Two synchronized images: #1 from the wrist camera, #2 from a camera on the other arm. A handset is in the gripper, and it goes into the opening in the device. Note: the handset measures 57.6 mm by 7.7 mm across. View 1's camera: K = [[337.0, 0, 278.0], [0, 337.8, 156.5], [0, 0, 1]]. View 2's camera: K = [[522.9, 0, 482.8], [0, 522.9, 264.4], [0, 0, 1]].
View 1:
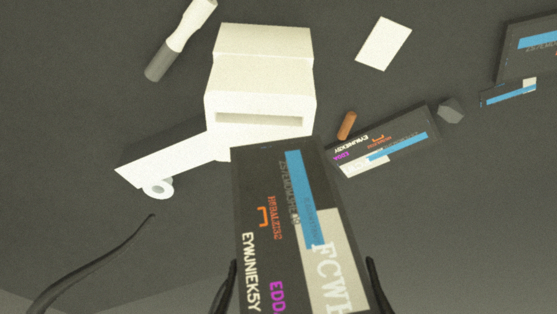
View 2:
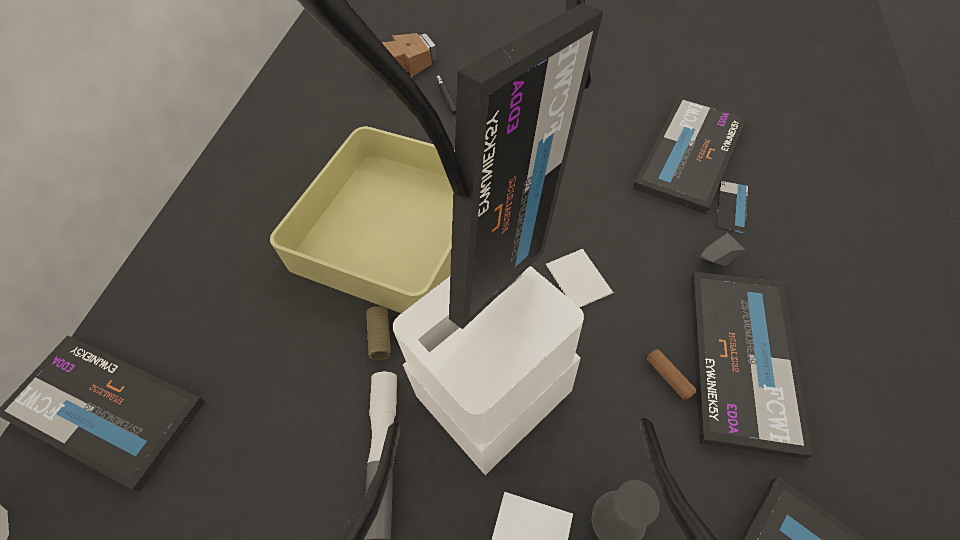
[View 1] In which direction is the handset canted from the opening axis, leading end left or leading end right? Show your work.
Leading end at [274, 144]
50 mm back along its center line: [287, 207]
If it were straight, that would be at [273, 207]
The difference has a component of 14.0 px right
At about 1.85 px/mm, that's 14.0 / 1.85 = 7.6 mm
Its back end leans asin(7.6 / 50) = 9° that way, so its leading end points left
Answer: left

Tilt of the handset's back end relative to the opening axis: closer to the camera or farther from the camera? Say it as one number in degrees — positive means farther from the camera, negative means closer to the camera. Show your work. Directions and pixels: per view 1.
If it were straight, the handset would be seen about 43° from end-on
It's seen about 44° from end-on
Its back end leans 44 - 43 = 1° farther from the camera, so its leading end points closer to the camera
Answer: 1

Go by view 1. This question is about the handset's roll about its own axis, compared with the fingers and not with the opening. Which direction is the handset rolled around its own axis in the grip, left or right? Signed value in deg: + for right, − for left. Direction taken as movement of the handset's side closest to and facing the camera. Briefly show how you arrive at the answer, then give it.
Across its leading end, its midline runs from [230, 151] to [318, 138]
Square in the fingers, that would run from [230, 151] to [318, 137]
So it's rolled about 0°
Answer: 0

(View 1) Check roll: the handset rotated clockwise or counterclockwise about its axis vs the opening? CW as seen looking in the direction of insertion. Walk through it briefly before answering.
Across its leading end, its midline runs from [230, 151] to [318, 138]
Matched to the opening, that would run from [229, 146] to [318, 142]
So it's rolled about 7° counterclockwise
Answer: counterclockwise

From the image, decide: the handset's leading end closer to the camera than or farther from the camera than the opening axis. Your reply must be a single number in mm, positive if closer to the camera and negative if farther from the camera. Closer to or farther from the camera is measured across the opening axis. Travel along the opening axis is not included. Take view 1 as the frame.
-7.2

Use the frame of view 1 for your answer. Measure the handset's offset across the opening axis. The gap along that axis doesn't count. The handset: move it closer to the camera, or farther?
Closer
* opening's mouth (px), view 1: [259, 119]
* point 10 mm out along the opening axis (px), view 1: [258, 129]
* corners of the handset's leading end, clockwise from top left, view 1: [229, 146], [319, 133], [318, 142], [231, 155]
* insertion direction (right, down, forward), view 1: [0.01, -0.70, 0.71]
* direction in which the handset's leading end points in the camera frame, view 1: [-0.14, -0.71, 0.69]
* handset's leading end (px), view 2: [498, 284]
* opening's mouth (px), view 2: [471, 306]
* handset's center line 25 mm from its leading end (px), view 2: [504, 247]
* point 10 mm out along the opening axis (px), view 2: [470, 295]
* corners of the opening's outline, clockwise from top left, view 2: [417, 339], [510, 264], [522, 275], [429, 352]
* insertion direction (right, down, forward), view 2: [0.05, 0.55, 0.83]
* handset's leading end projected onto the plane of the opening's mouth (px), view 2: [499, 301]
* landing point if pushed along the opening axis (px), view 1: [275, 128]
